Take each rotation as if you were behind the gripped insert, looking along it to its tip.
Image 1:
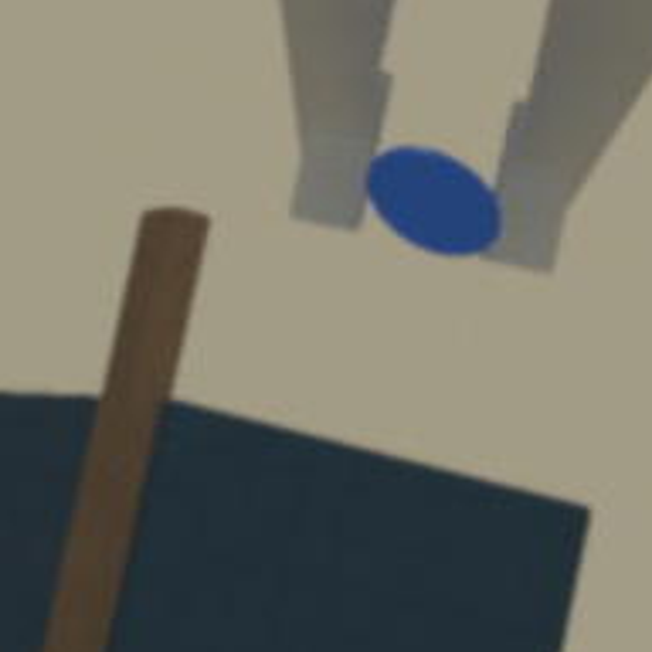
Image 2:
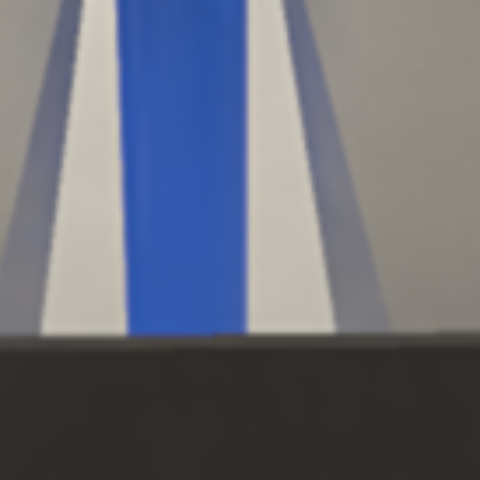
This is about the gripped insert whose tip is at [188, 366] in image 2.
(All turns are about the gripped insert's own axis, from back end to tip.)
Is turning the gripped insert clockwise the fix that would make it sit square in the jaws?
Yes
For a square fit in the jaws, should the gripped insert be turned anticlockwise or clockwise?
Clockwise
